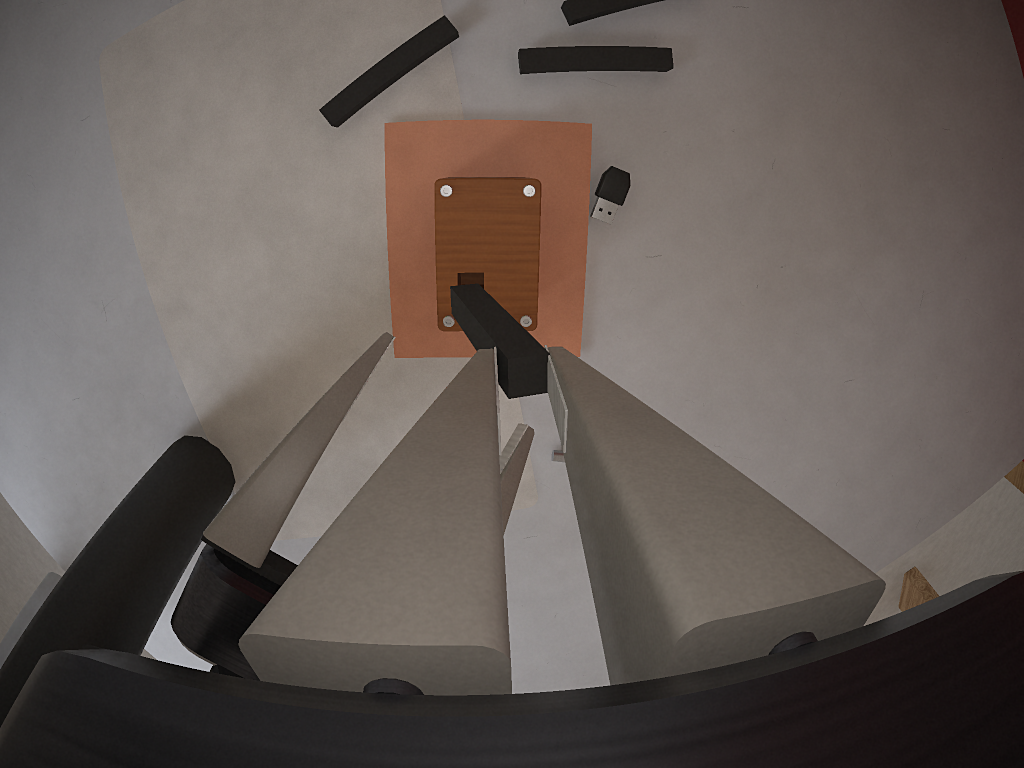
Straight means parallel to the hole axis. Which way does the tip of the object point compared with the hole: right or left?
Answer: Left
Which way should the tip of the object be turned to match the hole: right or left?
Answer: Right
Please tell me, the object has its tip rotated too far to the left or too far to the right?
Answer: Too far to the left.
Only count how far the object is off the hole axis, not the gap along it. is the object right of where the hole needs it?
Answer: no
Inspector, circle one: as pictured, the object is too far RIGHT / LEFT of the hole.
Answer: Left
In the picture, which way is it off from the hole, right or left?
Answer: left
